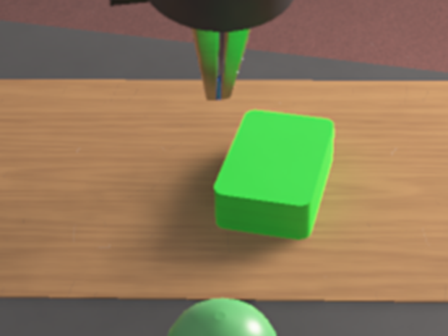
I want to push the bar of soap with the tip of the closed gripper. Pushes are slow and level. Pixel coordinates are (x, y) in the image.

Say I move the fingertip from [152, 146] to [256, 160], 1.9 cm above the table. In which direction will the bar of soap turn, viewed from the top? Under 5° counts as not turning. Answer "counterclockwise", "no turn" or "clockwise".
no turn
